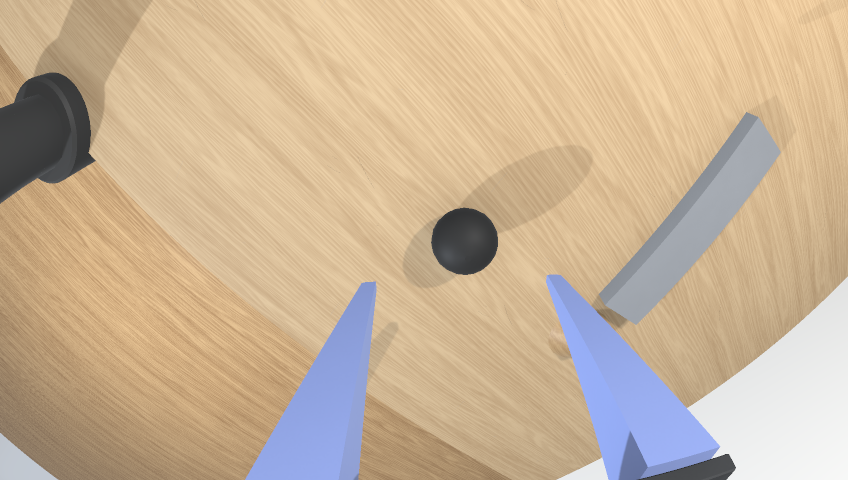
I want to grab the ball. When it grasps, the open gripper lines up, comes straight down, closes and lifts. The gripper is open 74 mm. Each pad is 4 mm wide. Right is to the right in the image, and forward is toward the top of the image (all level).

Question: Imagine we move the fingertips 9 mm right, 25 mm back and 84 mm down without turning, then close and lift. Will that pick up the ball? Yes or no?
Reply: Yes

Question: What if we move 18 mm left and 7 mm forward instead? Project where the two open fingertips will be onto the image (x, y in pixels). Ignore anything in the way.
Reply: (333, 271) and (508, 265)

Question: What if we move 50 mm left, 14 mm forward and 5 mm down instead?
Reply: (264, 250) and (432, 244)
